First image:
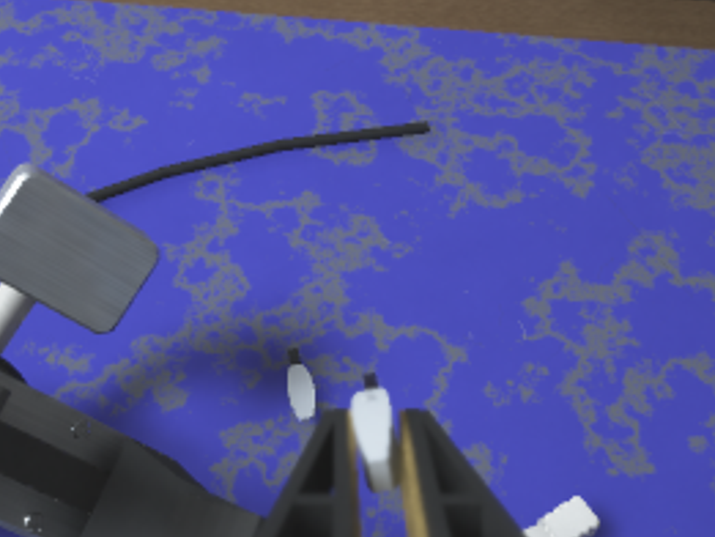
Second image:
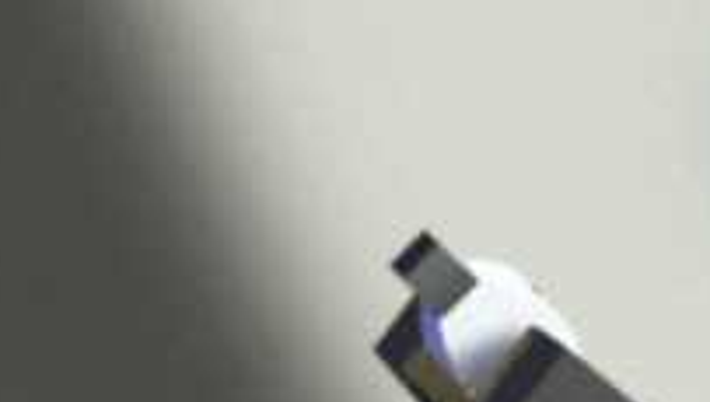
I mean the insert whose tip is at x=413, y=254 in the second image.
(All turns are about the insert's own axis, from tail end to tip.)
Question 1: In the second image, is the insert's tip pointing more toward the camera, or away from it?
Toward

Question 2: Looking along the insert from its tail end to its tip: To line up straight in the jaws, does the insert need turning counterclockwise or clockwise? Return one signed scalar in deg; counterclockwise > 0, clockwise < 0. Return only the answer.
-10
